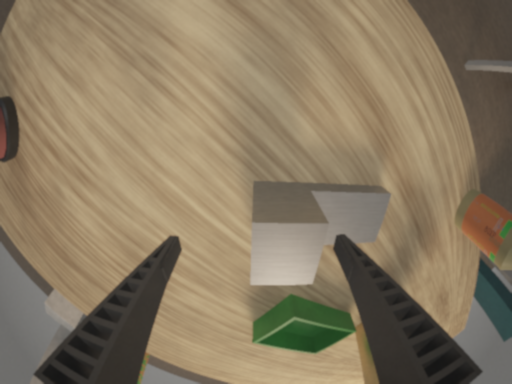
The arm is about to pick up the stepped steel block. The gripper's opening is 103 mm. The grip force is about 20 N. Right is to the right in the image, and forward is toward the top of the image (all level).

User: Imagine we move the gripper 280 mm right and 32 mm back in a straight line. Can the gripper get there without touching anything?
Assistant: No.
